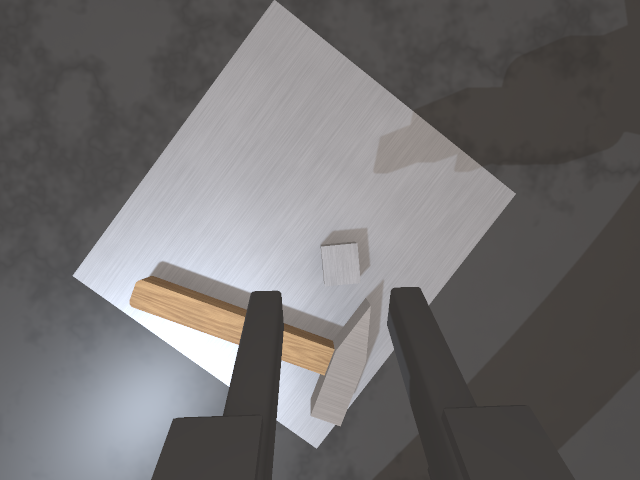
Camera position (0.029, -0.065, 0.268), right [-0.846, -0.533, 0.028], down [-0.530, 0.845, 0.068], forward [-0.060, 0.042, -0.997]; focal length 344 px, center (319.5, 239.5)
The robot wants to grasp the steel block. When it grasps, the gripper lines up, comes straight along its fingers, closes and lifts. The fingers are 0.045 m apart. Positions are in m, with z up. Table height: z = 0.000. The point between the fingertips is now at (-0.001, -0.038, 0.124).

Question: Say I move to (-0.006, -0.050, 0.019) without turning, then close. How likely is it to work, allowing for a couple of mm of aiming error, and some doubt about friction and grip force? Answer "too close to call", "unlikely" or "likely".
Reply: too close to call

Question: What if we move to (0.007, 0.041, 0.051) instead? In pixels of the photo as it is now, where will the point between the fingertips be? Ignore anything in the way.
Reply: (251, 374)

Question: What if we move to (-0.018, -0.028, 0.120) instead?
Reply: (356, 344)

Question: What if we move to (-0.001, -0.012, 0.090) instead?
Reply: (305, 331)

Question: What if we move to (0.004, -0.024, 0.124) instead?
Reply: (308, 330)

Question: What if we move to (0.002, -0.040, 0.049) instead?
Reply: (325, 271)

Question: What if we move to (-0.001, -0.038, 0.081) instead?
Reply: (330, 287)

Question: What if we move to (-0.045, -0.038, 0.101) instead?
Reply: (407, 341)
